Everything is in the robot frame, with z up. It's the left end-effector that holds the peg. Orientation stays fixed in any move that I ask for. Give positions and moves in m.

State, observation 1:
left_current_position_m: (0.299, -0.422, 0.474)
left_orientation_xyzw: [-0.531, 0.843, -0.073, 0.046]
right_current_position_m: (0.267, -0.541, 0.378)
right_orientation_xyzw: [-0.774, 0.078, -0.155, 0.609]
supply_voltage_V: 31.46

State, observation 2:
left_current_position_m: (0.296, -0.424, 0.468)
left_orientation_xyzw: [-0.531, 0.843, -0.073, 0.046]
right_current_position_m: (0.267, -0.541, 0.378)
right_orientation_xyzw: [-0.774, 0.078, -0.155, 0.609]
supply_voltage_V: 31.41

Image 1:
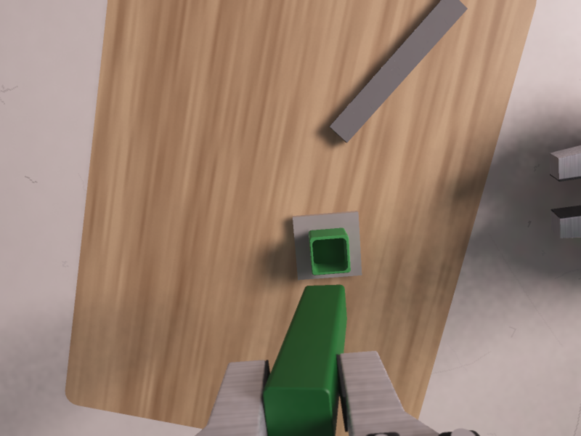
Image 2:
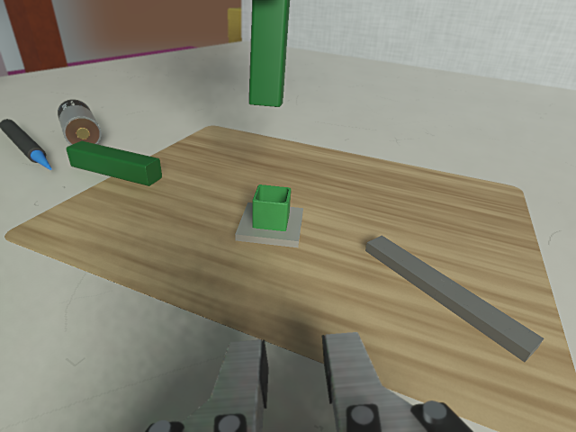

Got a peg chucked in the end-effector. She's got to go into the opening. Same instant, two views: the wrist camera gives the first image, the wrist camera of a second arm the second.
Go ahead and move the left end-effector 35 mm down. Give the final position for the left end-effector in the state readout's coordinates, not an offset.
(0.296, -0.424, 0.433)
